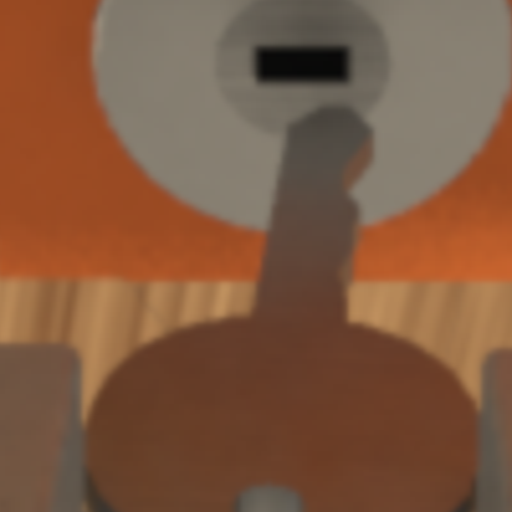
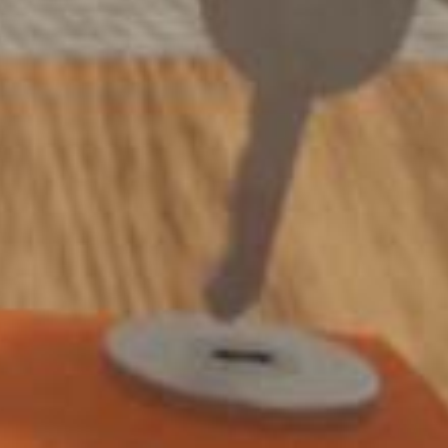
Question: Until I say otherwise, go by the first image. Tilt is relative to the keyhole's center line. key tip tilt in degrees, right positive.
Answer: 6

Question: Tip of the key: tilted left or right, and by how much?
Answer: Right by 6°

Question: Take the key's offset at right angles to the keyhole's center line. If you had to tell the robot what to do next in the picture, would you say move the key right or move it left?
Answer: I'd say move it left.

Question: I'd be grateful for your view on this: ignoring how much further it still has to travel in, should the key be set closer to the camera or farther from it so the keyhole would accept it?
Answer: closer
